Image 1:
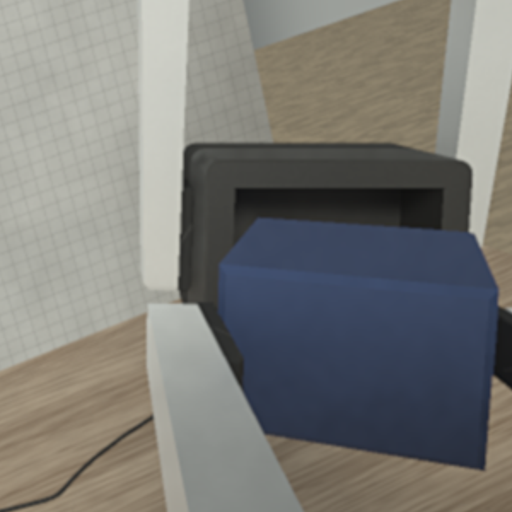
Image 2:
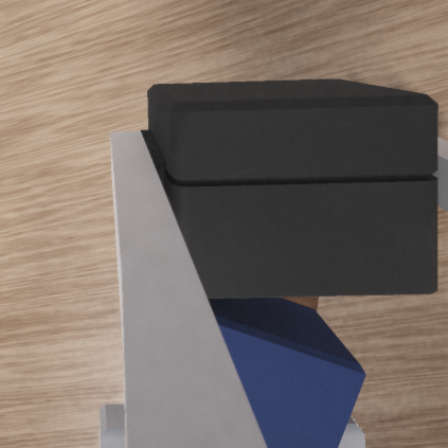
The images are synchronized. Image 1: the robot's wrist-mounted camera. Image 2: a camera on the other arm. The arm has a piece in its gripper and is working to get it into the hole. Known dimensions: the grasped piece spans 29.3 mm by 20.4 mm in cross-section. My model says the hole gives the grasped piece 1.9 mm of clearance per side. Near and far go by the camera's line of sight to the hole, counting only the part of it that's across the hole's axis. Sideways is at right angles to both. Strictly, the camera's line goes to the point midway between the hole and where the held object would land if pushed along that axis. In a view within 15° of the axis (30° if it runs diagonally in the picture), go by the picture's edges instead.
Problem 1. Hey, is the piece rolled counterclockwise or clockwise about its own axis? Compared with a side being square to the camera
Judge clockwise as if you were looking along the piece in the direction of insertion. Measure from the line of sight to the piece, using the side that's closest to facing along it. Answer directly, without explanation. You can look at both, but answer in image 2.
clockwise

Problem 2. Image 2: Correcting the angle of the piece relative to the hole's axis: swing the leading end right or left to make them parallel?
left

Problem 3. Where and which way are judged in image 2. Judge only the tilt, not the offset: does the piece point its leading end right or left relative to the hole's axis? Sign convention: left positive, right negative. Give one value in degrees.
-19

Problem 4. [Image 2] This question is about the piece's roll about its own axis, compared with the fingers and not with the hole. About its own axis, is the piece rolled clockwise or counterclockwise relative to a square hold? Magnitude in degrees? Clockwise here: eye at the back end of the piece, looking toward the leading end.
0°

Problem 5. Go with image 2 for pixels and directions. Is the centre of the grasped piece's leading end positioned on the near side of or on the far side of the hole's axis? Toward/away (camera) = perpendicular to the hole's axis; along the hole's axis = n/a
far side

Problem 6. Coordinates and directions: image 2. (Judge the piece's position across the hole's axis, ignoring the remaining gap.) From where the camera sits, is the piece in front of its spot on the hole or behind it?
behind
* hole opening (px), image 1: [335, 261]
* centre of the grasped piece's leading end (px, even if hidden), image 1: [358, 291]
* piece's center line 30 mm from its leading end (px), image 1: [347, 356]
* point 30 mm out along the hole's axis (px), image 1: [408, 315]
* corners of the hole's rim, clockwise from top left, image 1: [234, 187], [444, 188], [435, 334], [230, 332]
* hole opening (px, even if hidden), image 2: [271, 254]
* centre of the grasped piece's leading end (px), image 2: [268, 311]
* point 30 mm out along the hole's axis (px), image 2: [274, 407]
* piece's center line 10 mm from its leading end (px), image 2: [250, 358]
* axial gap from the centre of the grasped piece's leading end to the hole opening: 12 mm
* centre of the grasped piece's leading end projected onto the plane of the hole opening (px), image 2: [267, 250]
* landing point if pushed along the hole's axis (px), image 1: [333, 271]

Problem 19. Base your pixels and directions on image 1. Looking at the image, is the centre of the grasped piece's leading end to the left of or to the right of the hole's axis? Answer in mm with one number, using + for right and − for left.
0
